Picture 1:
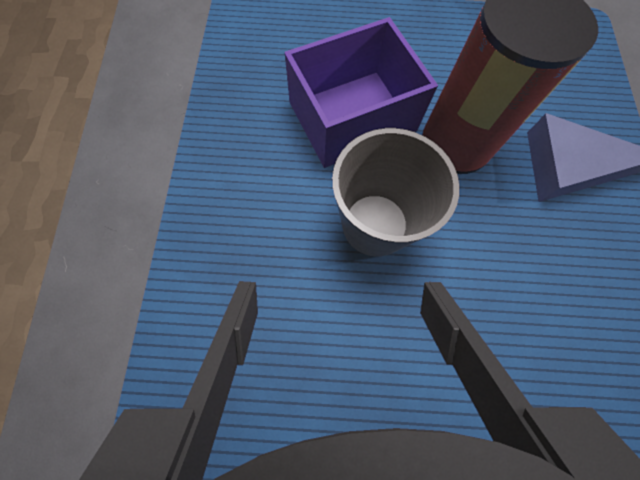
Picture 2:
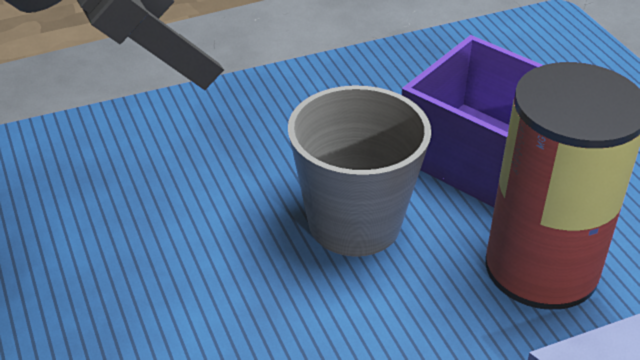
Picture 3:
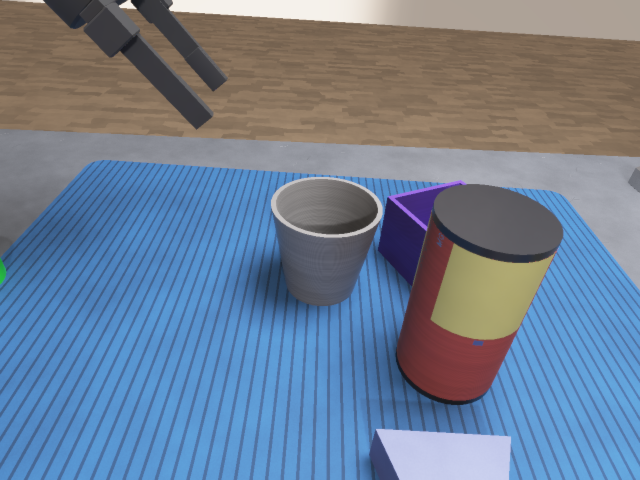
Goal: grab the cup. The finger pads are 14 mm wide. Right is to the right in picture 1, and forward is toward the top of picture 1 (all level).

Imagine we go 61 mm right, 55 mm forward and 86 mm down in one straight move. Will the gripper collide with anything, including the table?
Yes.
